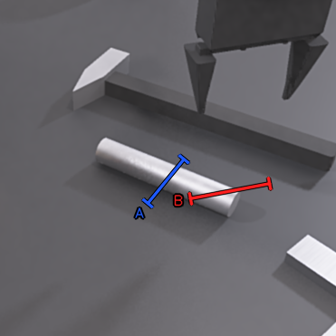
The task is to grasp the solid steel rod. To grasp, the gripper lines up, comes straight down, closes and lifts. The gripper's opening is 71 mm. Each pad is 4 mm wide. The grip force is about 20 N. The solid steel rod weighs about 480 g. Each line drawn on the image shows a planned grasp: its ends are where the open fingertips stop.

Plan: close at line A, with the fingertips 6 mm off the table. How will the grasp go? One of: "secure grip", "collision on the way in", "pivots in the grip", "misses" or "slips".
secure grip
